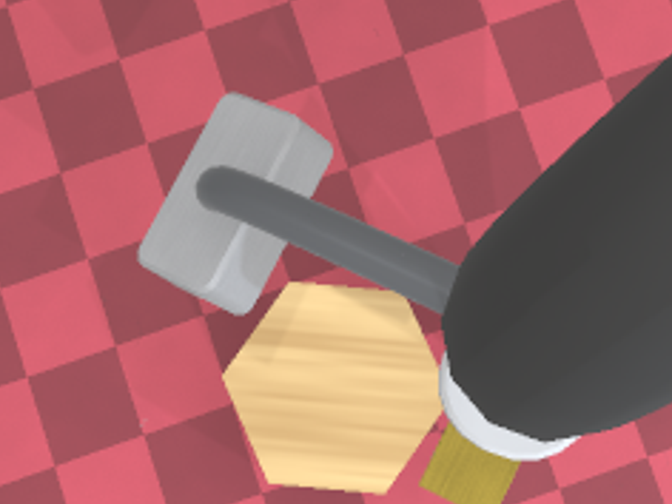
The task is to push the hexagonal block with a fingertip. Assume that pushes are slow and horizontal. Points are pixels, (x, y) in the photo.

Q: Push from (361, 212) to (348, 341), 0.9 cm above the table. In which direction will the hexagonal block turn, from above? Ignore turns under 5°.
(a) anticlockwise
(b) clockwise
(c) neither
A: c

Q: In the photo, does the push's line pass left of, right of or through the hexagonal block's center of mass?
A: Through it

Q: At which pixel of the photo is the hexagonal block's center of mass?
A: (339, 388)

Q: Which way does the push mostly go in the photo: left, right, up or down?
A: down
